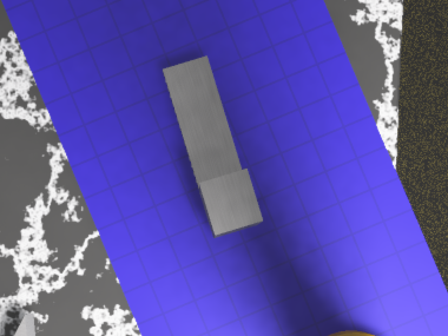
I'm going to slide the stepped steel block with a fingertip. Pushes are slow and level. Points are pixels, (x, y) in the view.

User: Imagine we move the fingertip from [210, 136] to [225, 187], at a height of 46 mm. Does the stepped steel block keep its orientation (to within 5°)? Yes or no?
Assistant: Yes
